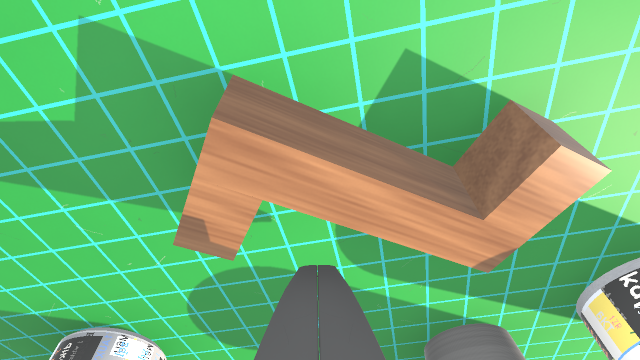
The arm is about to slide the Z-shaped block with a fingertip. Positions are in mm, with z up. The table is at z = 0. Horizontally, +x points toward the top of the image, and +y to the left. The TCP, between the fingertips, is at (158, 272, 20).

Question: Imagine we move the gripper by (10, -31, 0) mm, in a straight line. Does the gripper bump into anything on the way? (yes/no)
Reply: no
